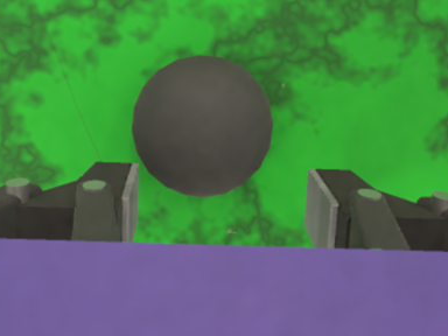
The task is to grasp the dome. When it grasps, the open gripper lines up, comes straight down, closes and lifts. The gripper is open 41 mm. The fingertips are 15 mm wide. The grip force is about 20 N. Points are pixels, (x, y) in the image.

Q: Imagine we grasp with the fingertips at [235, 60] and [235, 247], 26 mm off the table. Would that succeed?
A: No
